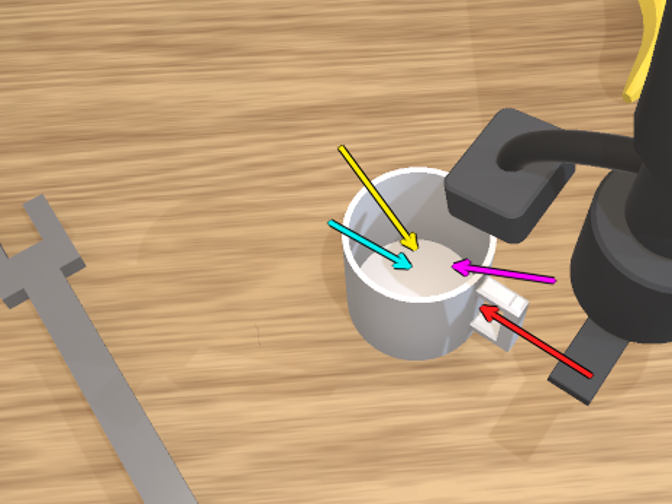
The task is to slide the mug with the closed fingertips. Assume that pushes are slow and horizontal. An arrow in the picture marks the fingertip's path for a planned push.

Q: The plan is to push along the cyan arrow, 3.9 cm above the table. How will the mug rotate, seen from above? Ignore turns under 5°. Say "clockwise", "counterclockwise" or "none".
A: none
